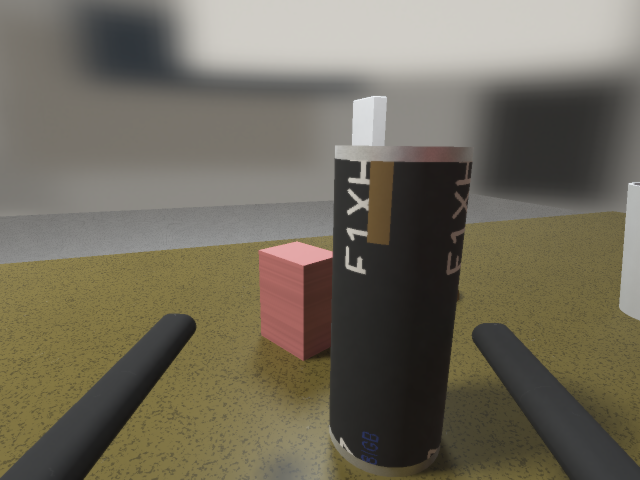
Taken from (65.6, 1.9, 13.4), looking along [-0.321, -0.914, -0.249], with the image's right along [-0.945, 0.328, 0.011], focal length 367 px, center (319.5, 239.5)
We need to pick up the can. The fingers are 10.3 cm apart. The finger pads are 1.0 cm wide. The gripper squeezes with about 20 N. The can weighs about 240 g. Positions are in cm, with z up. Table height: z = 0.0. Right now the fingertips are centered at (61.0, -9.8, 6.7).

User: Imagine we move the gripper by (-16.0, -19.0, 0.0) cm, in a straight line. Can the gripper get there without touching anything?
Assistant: No
